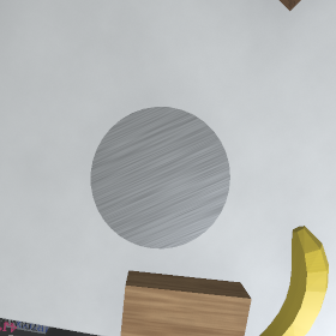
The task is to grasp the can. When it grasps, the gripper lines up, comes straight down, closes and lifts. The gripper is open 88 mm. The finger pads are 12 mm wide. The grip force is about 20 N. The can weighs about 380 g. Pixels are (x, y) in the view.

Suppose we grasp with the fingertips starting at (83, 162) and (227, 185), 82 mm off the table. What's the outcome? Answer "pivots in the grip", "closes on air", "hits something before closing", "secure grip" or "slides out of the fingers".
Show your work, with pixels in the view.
Way in: clear.
The fingers overlap it by 28 mm from their tips.
Width at the pads: 73 mm
Once gripped, the pads press on it head-on.
Weight: about 380 g
Center of mass: (158, 175), 1 mm horizontally from the middle of where it's gripped
The pads can hold that.
Answer: secure grip
